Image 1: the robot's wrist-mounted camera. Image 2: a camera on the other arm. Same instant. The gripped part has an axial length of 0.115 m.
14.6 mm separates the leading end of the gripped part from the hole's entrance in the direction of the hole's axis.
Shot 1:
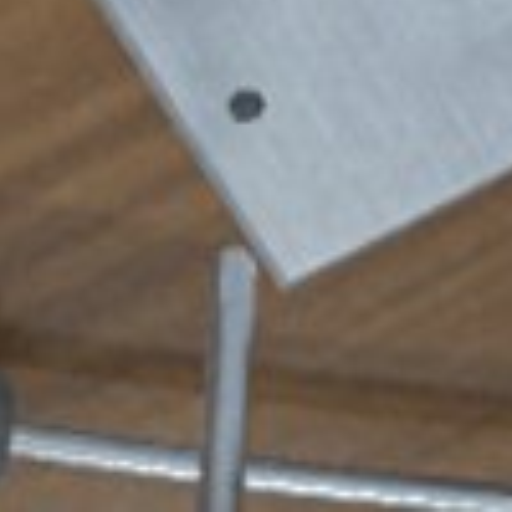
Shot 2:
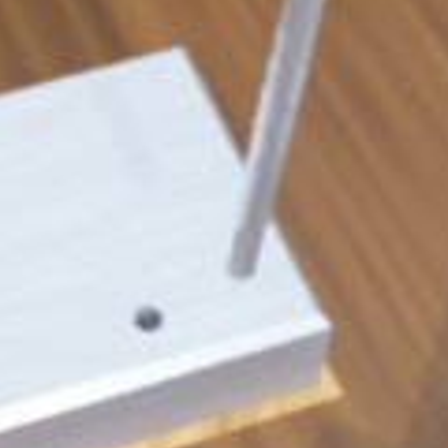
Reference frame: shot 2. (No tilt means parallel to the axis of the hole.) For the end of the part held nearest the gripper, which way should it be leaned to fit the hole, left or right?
left
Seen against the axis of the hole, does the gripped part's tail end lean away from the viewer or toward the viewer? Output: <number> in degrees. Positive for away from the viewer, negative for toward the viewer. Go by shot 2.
-4
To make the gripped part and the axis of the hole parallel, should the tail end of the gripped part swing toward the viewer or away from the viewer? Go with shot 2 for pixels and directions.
Away
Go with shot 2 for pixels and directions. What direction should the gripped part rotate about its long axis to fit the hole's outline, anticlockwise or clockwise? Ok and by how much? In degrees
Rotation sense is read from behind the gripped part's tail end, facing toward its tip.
Hard to tell from this view: probably between 21° clockwise and 10° anticlockwise. A closer look or another angle would help.
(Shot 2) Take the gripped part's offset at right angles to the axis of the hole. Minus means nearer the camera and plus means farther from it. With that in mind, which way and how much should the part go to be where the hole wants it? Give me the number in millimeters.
+2 mm
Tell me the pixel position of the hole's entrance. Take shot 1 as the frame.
(246, 105)
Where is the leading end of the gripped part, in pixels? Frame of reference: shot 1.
(234, 262)
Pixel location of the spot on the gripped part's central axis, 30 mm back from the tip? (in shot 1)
(223, 445)
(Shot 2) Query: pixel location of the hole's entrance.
(148, 319)
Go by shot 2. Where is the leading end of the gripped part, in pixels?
(239, 268)
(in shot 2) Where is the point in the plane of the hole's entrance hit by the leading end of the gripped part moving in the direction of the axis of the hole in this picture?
(228, 343)
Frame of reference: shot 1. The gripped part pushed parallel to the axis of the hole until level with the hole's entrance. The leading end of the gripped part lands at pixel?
(229, 194)
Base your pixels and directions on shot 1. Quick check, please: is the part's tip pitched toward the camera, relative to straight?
Yes
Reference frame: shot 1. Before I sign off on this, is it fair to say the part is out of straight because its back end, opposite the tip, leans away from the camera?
Yes
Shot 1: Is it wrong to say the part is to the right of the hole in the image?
Yes
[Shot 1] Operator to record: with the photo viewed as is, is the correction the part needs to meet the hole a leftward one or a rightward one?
Rightward
